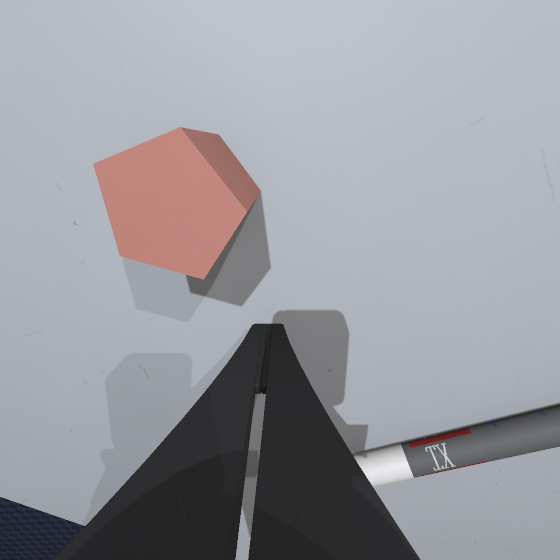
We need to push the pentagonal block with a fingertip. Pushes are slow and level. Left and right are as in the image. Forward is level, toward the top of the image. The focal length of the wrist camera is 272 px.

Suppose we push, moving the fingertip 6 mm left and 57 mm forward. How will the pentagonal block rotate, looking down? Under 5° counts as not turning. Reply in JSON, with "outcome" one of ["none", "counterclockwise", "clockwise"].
{"outcome": "counterclockwise"}

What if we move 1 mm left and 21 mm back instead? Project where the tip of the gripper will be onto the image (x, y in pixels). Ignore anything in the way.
(267, 364)
